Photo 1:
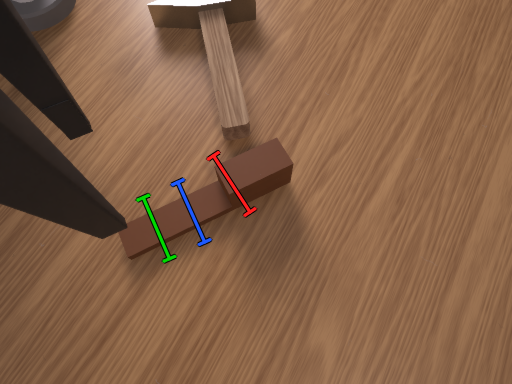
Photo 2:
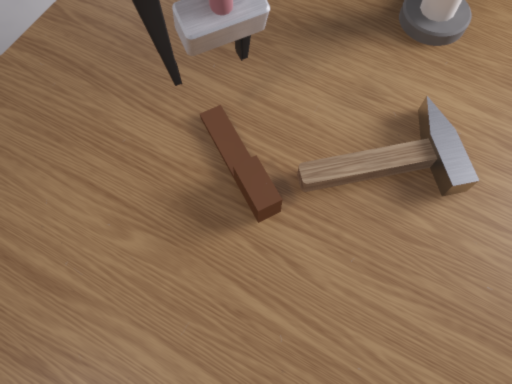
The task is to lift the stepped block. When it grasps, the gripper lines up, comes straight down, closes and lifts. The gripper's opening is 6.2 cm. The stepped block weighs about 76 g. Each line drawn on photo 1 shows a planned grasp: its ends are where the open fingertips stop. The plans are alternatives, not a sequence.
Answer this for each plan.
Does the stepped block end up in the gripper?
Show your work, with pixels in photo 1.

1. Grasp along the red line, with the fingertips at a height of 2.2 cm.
Open fingertips: (213, 155) and (249, 212)
Way in: clear.
The fingers overlap it by 1.5 cm from their tips.
Width at the pads: 2.8 cm
Once gripped, the pads press on it head-on.
Weight: about 76 g
Center of mass: (231, 187), 0.1 cm horizontally from the middle of where it's gripped
The pads can hold that.
Answer: Yes

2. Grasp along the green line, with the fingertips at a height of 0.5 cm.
Open fingertips: (143, 197) and (169, 258)
Way in: clear.
The fingers overlap it by 0.5 cm from their tips.
Width at the pads: 2.8 cm
Once gripped, the pads press on it head-on.
Weight: about 76 g
Center of mass: (231, 187), 7.3 cm horizontally from the middle of where it's gripped
The pads can hold that.
Answer: Yes
